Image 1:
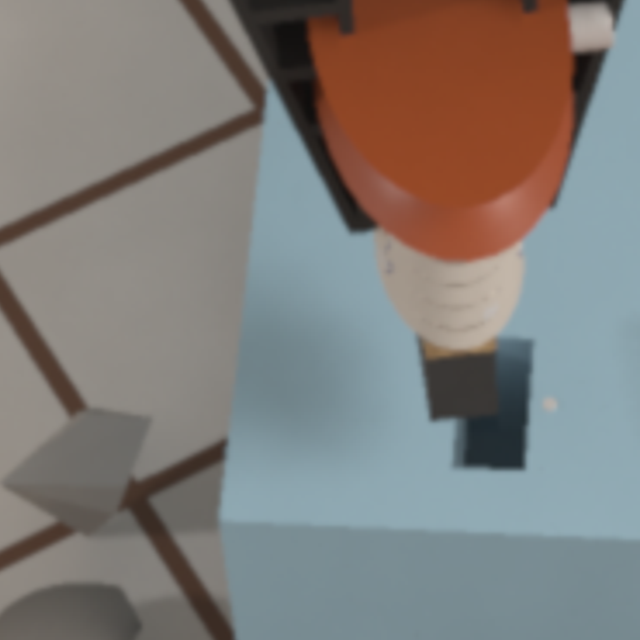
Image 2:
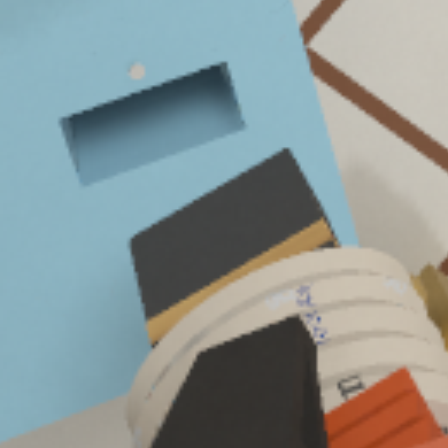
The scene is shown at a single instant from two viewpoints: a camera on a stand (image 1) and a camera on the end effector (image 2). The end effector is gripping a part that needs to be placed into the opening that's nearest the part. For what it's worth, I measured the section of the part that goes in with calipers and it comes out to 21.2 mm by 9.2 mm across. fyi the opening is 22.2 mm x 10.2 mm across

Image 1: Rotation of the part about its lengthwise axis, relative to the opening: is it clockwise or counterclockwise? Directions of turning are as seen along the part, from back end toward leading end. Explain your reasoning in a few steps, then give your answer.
Across its leading end, its midline runs from (421, 360) to (485, 352)
Matched to the opening, that would run from (421, 354) to (485, 357)
So it's rolled about 12° counterclockwise
Final answer: counterclockwise
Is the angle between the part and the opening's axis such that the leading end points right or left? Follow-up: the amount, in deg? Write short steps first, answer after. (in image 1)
Leading end at (453, 356)
50 mm back along its center line: (443, 132)
If it were straight, that would be at (443, 132)
The difference has a component of 0.0 px right
At about 8.02 px/mm, that's 0.0 / 8.02 = 0.0 mm
Its back end leans asin(0.0 / 50) = 0° that way
Final answer: 0 deg
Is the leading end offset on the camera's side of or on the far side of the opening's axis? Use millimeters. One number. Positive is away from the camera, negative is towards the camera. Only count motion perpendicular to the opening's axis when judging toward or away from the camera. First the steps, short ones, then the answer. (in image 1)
Image 1: leading end at (453, 356), opening at (493, 402)
Image 2: leading end at (225, 220), opening at (154, 124)
Let g be the gap along the axis, d the offset away from image 1's camera, and s the offset to the right in image 1
s ≈ -5.3 mm
In image 1 it looks 6.4 mm out along the axis: 0.55 g + 0.84 d + 0.01 s = 6.4
In image 2 it looks 4.8 mm across the axis (right is positive): -0.99 d - 0.11 s = 4.8
Solving: g = 18.2 mm, d = -4.3 mm
Final answer: -4.3
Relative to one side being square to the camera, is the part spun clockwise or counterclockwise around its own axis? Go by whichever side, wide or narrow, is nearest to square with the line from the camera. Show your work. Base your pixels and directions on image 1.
Across its leading end, its midline runs from (421, 360) to (485, 352)
Square to the camera, that would run from (421, 357) to (485, 355)
So it's rolled about 6° counterclockwise
Final answer: counterclockwise
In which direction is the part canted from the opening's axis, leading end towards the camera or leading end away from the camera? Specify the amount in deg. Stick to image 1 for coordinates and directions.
0 deg
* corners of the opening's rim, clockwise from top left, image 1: (462, 335), (534, 338), (525, 471), (451, 467)
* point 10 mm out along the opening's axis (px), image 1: (492, 363)
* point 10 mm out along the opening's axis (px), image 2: (165, 163)
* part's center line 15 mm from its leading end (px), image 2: (251, 295)
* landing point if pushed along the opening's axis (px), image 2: (199, 144)
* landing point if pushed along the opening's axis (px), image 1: (456, 429)
